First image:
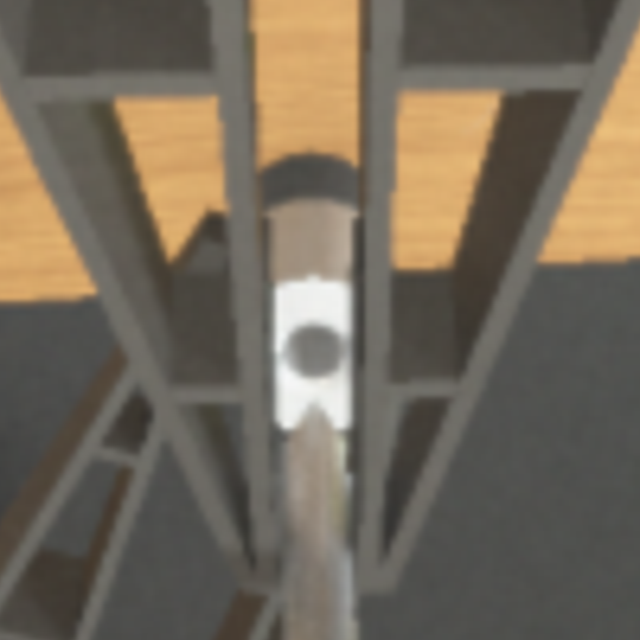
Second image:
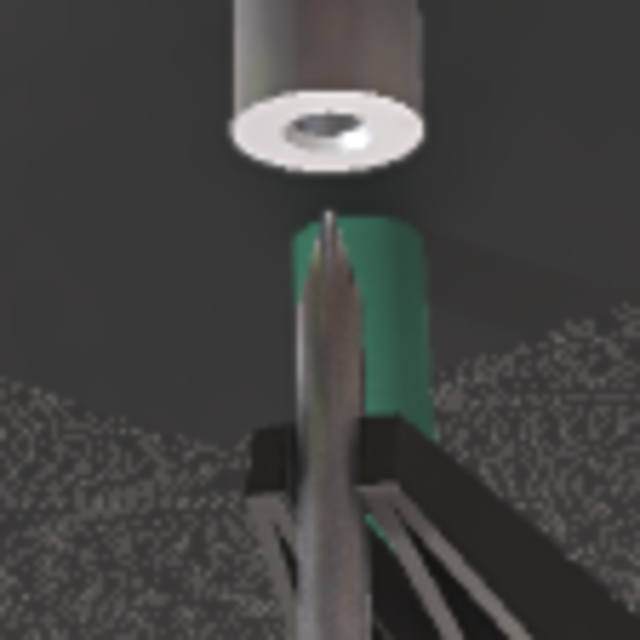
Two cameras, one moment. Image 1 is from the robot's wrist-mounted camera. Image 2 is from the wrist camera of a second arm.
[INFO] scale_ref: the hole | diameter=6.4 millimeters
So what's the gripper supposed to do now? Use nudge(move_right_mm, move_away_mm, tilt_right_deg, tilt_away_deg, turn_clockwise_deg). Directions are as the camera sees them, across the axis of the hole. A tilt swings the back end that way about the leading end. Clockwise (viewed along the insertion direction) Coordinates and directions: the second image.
nudge(0.0, 0.0, 0, 0, 0)
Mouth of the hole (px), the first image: (313, 358)
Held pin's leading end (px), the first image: (314, 401)
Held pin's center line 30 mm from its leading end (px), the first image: (318, 596)
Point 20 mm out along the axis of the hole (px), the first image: (315, 473)
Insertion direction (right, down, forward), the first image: [-0.01, -0.64, 0.77]
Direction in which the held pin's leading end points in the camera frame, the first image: [-0.01, -0.64, 0.77]
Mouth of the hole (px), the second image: (328, 132)
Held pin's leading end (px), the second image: (329, 213)
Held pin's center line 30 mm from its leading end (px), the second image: (334, 559)
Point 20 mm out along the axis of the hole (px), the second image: (331, 344)
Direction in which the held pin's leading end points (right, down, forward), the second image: [-0.01, -0.89, 0.46]
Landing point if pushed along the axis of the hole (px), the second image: (328, 132)
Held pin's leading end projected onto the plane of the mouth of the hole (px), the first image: (313, 358)
